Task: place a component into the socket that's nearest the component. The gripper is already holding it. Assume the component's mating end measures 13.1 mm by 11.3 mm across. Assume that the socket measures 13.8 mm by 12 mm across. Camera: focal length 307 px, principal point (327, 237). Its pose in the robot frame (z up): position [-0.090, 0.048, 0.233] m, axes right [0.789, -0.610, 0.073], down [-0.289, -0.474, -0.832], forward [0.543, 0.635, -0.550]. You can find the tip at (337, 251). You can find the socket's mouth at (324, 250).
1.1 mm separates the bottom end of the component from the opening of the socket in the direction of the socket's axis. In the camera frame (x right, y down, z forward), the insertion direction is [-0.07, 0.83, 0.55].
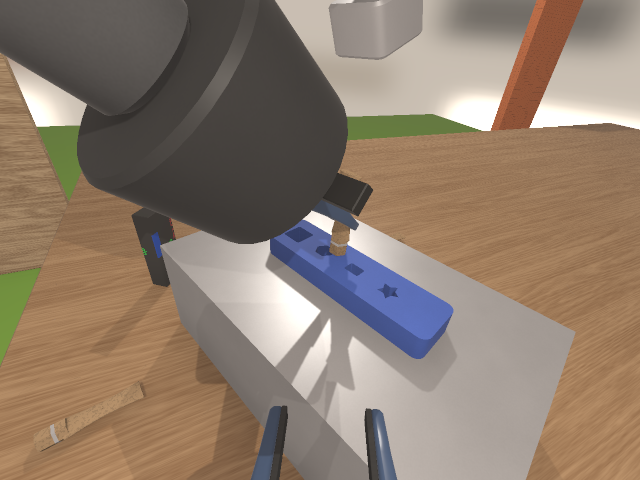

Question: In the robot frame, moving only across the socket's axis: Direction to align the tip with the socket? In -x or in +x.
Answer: -x
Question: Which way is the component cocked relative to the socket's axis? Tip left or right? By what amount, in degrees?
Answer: left, 2°
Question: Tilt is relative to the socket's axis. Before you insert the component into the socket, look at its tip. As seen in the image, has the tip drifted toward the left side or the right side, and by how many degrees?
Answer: The left side, 2 degrees
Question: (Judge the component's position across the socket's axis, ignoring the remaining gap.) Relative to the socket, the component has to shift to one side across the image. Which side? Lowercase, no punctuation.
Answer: left
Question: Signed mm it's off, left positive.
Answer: -9.3 mm
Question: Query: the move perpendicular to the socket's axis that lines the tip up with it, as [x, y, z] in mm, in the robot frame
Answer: [-6.7, 6.4, 0.0]
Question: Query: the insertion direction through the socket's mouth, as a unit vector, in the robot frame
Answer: [0.00, 0.00, -1.00]
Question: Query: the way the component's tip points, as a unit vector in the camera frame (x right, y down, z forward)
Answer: [-0.12, 0.82, 0.56]
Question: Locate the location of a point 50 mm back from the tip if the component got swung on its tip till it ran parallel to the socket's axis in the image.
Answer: (345, 185)
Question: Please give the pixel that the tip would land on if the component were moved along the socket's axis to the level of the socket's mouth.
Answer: (337, 252)
